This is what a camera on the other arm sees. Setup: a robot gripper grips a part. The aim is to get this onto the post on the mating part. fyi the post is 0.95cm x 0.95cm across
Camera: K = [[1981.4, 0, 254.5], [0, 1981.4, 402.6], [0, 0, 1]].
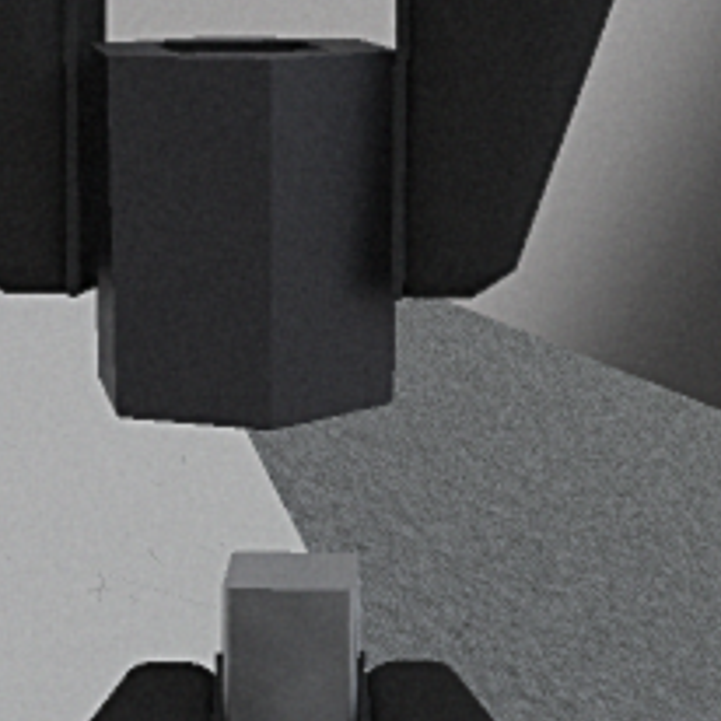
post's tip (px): (292, 570)
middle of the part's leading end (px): (242, 392)
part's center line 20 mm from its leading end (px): (240, 89)
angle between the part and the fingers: 7°
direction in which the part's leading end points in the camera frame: [0.00, 0.97, 0.24]
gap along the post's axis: 14.9 mm
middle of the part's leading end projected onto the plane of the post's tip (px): (242, 607)
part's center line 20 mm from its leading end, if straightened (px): (242, 88)
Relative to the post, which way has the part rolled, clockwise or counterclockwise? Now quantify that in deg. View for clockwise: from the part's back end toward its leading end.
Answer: counterclockwise, 14°
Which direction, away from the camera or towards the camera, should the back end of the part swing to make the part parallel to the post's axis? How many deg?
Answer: away, 3°
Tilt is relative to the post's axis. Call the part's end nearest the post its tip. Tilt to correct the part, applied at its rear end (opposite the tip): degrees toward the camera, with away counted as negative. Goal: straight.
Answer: -3°
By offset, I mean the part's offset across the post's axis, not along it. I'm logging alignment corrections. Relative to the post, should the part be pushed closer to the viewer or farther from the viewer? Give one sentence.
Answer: It should be pushed farther from the viewer.
